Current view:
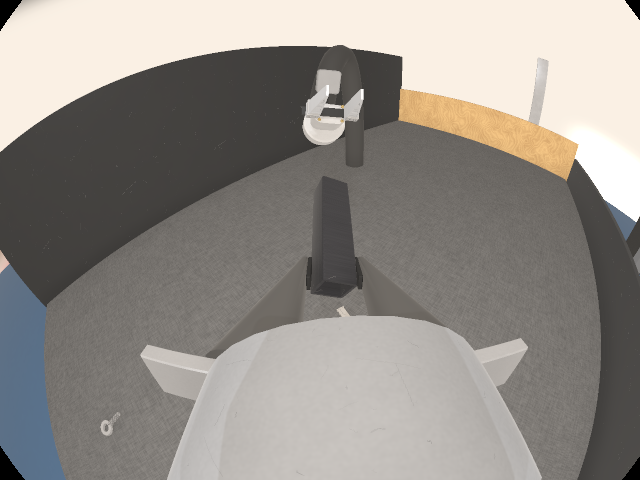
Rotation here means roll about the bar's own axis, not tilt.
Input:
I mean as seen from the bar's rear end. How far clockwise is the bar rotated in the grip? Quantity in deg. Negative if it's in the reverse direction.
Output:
22
